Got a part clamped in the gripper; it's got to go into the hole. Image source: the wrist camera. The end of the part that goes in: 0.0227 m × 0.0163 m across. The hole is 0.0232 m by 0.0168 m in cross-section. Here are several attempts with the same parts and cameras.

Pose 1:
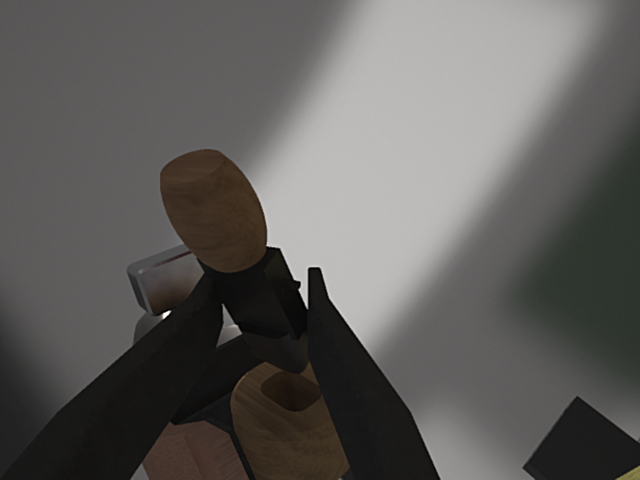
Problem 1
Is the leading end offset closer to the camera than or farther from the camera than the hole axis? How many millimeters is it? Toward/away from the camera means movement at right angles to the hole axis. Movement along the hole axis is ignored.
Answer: farther, 2 mm
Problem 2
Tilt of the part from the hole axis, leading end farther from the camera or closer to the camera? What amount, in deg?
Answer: farther, 13°
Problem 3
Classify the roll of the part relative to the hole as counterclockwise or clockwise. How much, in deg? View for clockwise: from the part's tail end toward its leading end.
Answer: counterclockwise, 13°
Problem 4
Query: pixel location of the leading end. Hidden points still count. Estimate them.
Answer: (294, 363)
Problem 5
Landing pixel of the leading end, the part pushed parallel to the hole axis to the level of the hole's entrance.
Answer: (296, 386)

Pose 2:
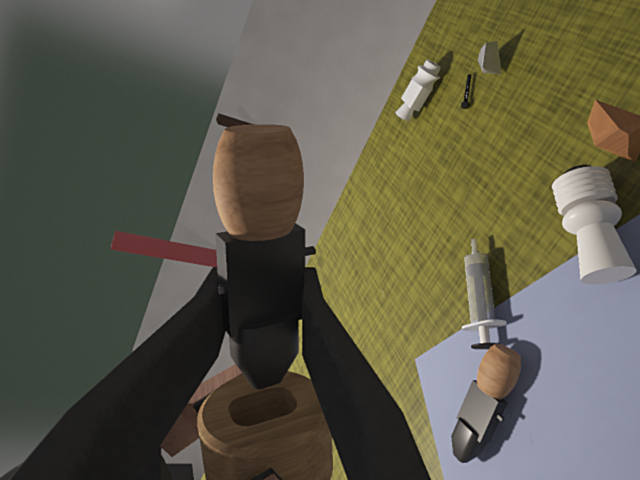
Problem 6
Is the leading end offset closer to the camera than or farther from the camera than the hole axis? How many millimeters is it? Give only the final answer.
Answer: farther, 4 mm
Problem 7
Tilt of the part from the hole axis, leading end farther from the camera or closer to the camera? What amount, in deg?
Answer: farther, 1°
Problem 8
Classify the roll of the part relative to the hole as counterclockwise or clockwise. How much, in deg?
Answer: counterclockwise, 5°
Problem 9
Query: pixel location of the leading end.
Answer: (265, 380)
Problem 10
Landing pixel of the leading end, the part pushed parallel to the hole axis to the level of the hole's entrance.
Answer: (267, 397)

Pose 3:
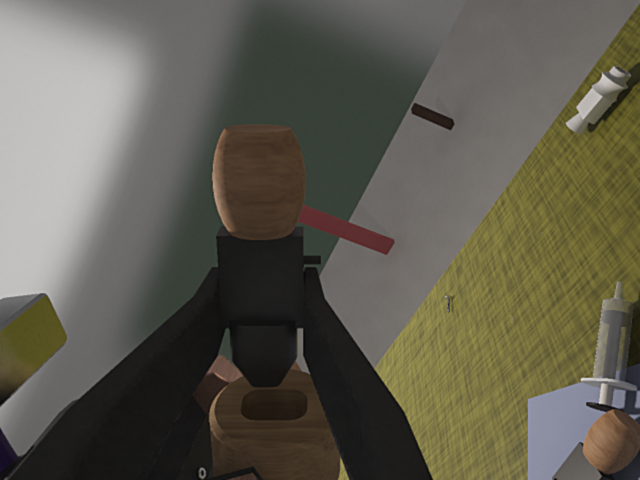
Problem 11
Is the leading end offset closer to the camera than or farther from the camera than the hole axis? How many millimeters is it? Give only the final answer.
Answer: farther, 4 mm
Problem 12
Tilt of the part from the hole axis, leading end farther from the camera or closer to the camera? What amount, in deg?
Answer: 0°
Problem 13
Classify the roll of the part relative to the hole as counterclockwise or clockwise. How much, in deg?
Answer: 0°
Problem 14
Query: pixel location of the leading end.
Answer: (265, 380)
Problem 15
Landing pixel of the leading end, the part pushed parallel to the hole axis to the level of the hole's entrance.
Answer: (266, 398)

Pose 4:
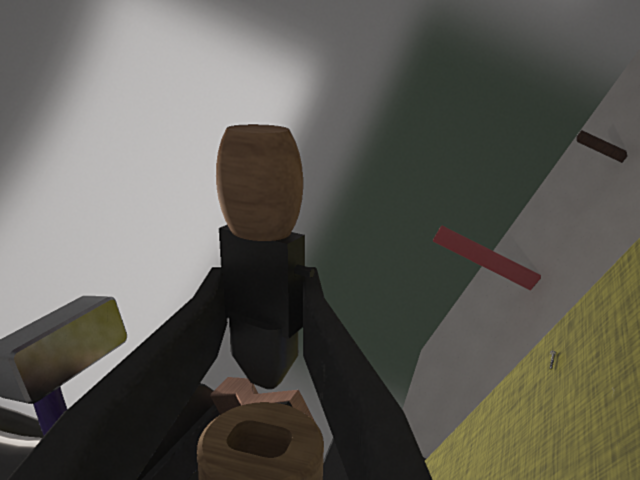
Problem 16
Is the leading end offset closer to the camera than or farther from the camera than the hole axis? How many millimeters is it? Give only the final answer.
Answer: closer, 1 mm
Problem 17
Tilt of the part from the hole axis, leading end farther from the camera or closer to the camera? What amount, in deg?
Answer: farther, 1°
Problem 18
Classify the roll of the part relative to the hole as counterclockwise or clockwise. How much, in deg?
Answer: clockwise, 15°
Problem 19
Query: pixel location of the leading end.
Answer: (265, 380)
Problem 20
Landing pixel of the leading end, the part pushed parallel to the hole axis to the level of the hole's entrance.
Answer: (265, 439)

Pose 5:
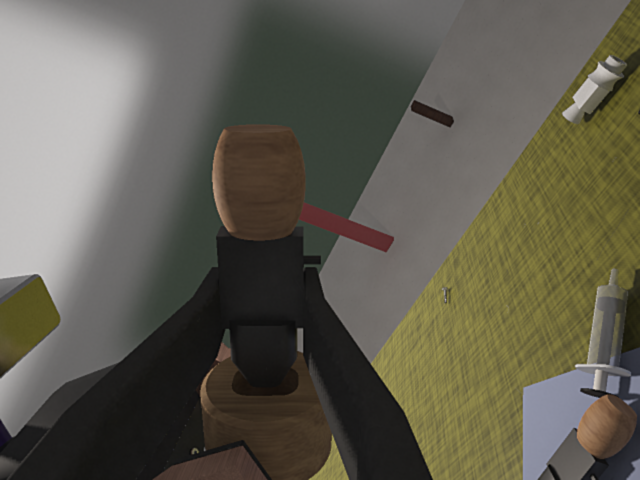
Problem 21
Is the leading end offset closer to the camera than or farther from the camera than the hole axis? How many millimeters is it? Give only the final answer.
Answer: 0 mm
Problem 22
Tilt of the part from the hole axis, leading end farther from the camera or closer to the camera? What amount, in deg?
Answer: 0°
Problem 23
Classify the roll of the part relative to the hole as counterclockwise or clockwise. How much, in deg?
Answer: 0°
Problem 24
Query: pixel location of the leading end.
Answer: (265, 380)
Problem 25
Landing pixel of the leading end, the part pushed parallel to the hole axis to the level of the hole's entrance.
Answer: (265, 380)

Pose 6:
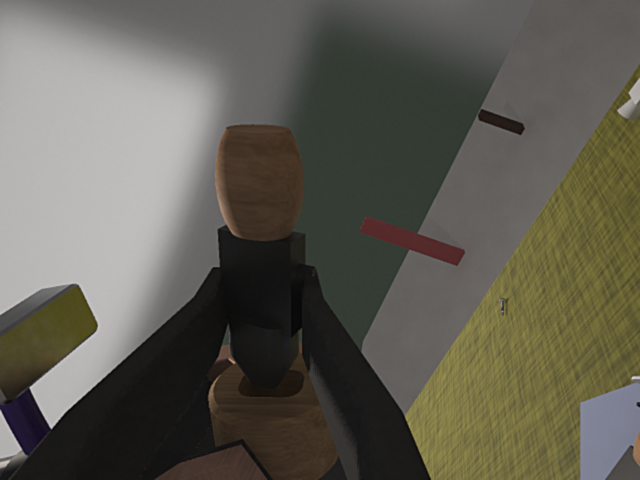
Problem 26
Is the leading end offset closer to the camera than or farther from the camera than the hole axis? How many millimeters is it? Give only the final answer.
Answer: closer, 2 mm
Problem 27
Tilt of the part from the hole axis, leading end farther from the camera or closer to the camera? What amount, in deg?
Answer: farther, 3°
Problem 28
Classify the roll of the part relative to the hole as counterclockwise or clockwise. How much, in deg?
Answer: clockwise, 21°
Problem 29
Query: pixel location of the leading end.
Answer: (265, 380)
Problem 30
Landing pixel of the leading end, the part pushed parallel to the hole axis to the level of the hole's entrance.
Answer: (266, 387)

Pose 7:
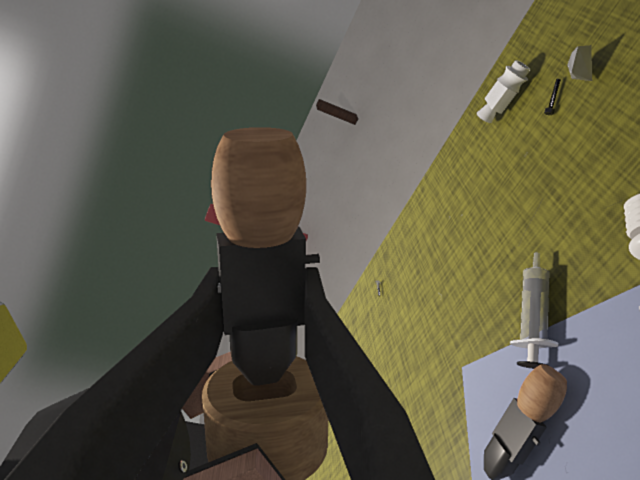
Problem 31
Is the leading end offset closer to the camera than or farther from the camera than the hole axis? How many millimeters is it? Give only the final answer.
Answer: closer, 3 mm
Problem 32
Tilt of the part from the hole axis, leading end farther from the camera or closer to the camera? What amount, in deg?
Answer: farther, 5°
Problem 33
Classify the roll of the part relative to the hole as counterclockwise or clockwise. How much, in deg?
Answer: counterclockwise, 3°
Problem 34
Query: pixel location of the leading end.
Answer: (264, 376)
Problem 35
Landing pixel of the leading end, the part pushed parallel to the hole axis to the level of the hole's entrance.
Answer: (264, 390)

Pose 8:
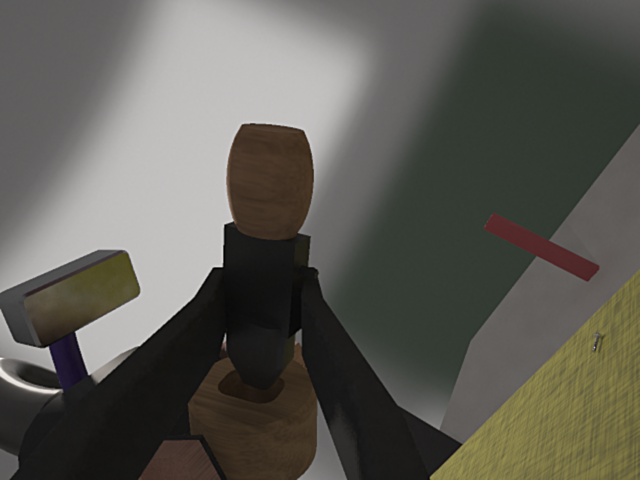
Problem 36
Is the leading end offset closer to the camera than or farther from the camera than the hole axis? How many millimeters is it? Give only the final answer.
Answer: closer, 4 mm
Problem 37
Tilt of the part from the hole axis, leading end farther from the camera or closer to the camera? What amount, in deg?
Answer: closer, 1°
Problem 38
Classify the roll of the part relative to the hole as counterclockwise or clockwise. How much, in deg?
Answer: clockwise, 7°
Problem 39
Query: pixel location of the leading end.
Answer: (258, 381)
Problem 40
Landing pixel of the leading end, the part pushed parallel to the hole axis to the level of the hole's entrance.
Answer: (258, 392)
